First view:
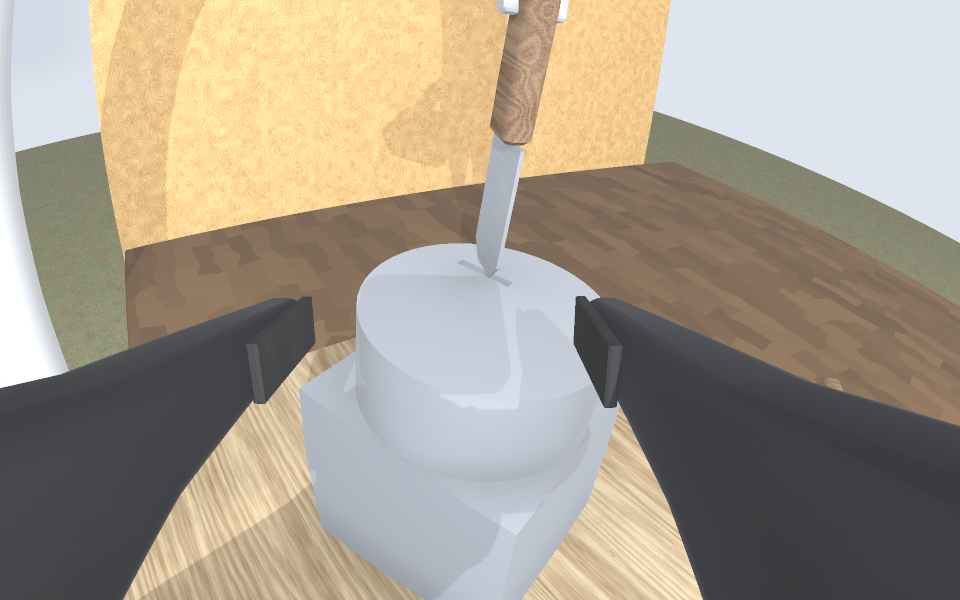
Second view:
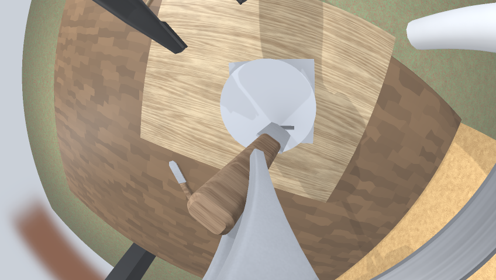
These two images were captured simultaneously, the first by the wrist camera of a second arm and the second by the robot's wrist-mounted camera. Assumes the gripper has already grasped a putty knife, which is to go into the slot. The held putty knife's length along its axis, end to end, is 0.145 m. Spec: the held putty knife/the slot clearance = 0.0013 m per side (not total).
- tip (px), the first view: (484, 267)
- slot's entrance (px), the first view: (484, 272)
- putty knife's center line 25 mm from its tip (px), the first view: (494, 216)
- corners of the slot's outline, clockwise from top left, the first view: (457, 262), (462, 259), (512, 282), (507, 286)
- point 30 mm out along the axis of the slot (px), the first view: (496, 207)
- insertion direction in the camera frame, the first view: [-0.15, 0.82, 0.55]
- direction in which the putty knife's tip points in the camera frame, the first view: [-0.15, 0.75, 0.64]
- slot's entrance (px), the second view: (281, 127)
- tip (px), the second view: (281, 127)
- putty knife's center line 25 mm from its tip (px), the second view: (277, 133)
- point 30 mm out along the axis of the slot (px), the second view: (278, 137)
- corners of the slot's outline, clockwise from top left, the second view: (269, 125), (294, 125), (294, 129), (269, 129)
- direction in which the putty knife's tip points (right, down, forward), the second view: [0.33, -0.26, 0.91]
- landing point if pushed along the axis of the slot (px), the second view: (282, 127)
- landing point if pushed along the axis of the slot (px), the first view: (483, 272)
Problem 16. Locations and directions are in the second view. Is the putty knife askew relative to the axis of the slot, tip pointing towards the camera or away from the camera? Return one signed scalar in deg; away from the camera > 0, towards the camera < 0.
+3.9
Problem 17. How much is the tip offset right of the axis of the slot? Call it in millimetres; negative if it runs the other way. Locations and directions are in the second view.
+0.2
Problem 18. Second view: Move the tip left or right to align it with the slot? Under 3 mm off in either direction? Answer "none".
none
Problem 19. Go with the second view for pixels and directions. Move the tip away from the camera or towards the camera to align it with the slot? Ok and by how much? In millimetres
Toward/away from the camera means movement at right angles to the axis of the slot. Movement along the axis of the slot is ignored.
0.5 mm away
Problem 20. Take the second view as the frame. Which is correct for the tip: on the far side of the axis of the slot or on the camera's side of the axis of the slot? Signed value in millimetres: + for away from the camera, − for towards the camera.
-0.5
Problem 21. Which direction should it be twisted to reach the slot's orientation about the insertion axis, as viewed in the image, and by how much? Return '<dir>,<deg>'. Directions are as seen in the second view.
counterclockwise,34.5
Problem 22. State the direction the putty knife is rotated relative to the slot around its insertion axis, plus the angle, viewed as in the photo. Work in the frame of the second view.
clockwise, 34.5°
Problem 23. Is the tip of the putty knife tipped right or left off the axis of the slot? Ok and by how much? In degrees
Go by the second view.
5.1° right
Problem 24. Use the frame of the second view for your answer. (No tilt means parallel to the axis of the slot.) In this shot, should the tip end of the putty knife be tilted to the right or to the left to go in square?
It should be tilted to the left.
